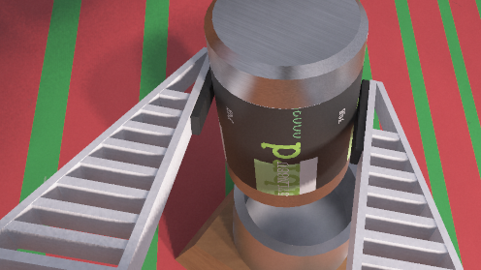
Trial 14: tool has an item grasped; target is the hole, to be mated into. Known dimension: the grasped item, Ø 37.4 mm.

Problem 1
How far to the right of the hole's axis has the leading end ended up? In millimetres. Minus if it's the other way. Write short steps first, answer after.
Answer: Leading end at (288, 155), hole at (302, 190)
Gap along the axis ≈ 20.0 mm
Pushed straight in, it lands at (283, 187)
Its miss has a component of 19.3 px left
Scale that way ≈ 2.99 px/mm
Offset = 19.3 / 2.99 = 6.5 mm
Answer: -6.5
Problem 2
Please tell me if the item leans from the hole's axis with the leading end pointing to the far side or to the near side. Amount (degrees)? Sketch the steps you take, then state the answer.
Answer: Leading end at (288, 155)
50 mm back along its center line: (287, 35)
If it were straight, that would be at (307, 41)
The difference has a component of 2.5 px to the far side
At about 2.99 px/mm, that's 2.5 / 2.99 = 0.8 mm
Its tail end leans asin(0.8 / 50) = 1° that way, so its leading end points to the near side
Answer: 1° to the near side
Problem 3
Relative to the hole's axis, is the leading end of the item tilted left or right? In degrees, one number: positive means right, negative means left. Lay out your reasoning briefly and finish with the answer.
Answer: Leading end at (288, 155)
50 mm back along its center line: (287, 35)
If it were straight, that would be at (307, 41)
The difference has a component of 21.0 px left
At about 4.26 px/mm, that's 21.0 / 4.26 = 4.9 mm
Its tail end leans asin(4.9 / 50) = 6° that way, so its leading end points right
Answer: 6
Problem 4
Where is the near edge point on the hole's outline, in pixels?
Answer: (292, 245)
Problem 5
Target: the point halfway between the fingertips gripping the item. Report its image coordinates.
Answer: (292, 73)
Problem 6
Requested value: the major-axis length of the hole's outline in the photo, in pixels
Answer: 114
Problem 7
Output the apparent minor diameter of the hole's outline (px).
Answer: 103
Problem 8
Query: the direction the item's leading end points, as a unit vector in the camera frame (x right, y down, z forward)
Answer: [-0.08, 0.69, 0.72]
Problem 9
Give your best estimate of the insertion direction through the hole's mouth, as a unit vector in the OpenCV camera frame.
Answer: [-0.18, 0.67, 0.72]
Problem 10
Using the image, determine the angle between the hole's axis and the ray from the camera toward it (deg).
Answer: 29
